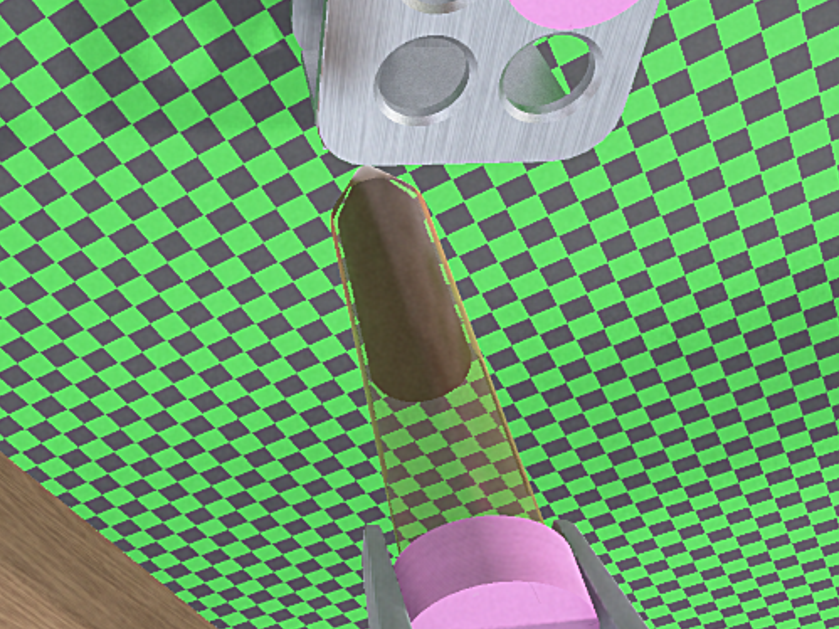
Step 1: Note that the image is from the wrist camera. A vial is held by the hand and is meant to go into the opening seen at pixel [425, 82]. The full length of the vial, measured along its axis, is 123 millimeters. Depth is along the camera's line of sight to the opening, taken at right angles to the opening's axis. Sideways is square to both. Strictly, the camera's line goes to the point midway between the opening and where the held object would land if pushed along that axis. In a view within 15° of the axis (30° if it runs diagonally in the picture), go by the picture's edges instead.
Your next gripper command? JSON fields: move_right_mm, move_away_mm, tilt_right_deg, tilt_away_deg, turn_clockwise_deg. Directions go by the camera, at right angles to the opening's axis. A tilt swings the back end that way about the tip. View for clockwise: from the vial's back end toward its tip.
{"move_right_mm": 20.6, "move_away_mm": -4.7, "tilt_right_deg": 0, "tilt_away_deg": 6, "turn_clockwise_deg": 0}
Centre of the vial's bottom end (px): x=365, y=175
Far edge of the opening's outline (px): x=437, y=117
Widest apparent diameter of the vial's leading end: 23 px
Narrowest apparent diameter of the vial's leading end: 19 px
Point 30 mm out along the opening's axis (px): x=455, y=151
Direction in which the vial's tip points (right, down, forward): [0.02, -0.57, 0.82]
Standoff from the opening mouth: 20.9 mm
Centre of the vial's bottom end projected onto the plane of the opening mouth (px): x=351, y=127
